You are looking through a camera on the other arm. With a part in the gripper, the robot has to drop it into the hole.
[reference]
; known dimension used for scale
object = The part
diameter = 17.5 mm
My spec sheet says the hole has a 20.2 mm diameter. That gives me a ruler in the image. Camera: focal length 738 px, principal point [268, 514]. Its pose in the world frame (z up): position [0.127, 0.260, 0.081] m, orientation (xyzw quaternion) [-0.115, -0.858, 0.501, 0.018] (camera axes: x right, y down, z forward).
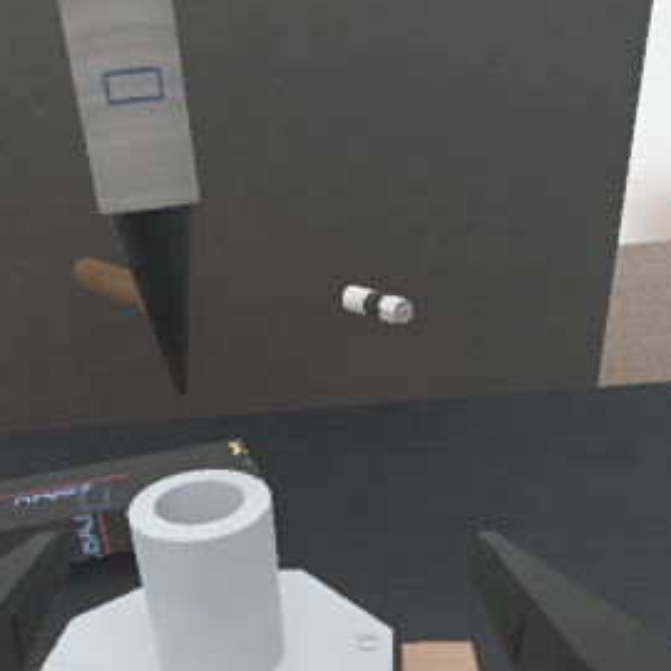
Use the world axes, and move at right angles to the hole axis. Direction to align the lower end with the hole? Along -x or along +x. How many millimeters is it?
-x, 0.7 mm

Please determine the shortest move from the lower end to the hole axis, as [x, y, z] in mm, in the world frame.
[-0.7, -6.1, 0.0]

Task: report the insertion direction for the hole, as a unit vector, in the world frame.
[0.00, 0.00, -1.00]

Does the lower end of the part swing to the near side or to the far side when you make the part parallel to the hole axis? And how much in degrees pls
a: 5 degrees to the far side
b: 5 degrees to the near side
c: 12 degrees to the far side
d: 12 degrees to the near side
a

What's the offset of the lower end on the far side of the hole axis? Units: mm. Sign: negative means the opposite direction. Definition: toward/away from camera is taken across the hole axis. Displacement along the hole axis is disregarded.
-6.1

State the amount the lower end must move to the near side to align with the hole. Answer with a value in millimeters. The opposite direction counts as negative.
-6.1

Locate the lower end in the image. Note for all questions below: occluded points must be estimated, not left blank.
[182, 394]

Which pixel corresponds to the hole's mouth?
[199, 501]

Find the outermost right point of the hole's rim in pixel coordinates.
[244, 494]

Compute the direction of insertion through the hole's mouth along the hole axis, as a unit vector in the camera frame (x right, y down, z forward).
[0.08, 0.86, 0.50]

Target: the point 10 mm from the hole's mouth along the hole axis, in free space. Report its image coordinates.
[193, 460]

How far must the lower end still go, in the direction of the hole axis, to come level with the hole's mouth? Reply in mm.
27.2 mm

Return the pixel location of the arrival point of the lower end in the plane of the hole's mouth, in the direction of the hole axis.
[200, 515]
